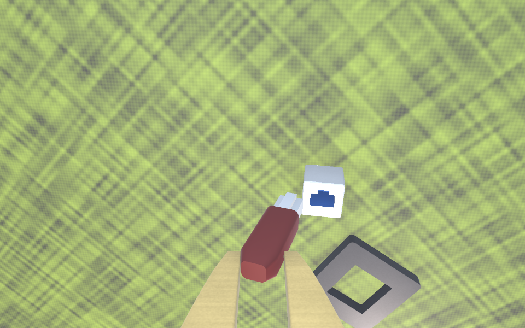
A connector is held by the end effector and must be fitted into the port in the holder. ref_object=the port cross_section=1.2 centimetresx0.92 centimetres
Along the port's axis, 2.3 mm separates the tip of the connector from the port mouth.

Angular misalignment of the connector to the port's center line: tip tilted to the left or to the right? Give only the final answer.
Right
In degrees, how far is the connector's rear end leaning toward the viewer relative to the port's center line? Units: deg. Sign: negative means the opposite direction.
-1
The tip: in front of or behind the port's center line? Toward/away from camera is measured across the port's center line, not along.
Behind
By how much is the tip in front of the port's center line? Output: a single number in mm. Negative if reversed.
-1.3
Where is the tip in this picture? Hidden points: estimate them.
[291, 202]
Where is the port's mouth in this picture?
[322, 200]
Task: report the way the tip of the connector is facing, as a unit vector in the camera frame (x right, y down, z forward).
[0.34, -0.42, 0.84]
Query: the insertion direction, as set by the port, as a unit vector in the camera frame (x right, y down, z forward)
[0.14, -0.43, 0.89]
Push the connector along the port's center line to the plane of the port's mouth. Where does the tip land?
[291, 200]
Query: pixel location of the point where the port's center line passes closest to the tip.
[322, 202]
